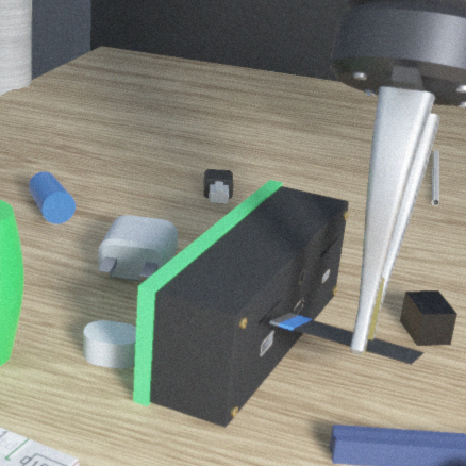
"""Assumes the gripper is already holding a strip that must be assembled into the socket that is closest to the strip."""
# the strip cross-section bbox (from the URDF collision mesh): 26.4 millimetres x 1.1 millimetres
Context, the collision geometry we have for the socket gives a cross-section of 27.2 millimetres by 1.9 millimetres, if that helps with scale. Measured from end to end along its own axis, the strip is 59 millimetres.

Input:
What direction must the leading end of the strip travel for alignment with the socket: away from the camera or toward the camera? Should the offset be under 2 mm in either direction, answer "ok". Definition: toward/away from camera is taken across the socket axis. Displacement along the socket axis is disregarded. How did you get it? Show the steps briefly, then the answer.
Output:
Tip at (280, 318), socket at (270, 311)
Gap along the axis ≈ 5.8 mm
Pushed straight in, it lands at (267, 314)
Its miss has a component of 2.2 px toward the camera
Scale that way ≈ 0.67 px/mm
Offset = 2.2 / 0.67 = 3.3 mm
Answer: Away

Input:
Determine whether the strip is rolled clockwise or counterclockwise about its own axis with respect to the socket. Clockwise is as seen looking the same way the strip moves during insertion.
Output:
Clockwise

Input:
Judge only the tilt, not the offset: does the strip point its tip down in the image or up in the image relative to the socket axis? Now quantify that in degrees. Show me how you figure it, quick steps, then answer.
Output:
Tip at (280, 318)
50 mm back along its center line: (395, 351)
If it were straight, that would be at (396, 350)
The difference has a component of 1.2 px down in the image
At about 2.48 px/mm, that's 1.2 / 2.48 = 0.5 mm
Its rear end leans asin(0.5 / 50) = 1° that way, so its tip points up in the image
Answer: Up, 1 degree

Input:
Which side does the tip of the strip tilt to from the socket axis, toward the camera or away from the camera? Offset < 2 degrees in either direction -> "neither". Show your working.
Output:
If it were straight, the strip would be seen about 74° from end-on
It's seen about 74° from end-on
Its rear end leans 74 - 74 = 0°
Answer: neither

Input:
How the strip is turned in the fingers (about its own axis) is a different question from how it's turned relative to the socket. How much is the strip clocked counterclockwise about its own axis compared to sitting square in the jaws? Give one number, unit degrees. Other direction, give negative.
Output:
8

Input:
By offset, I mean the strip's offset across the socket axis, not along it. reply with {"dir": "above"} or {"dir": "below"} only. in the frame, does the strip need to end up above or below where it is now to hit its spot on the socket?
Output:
{"dir": "above"}

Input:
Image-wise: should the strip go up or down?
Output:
Up
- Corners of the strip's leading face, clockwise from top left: (270, 320), (289, 312), (289, 315), (269, 323)
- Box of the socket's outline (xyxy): [258, 296, 282, 326]
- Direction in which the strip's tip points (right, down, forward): [-0.88, -0.26, 0.40]
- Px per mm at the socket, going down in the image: 2.3
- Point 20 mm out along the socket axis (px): (315, 323)
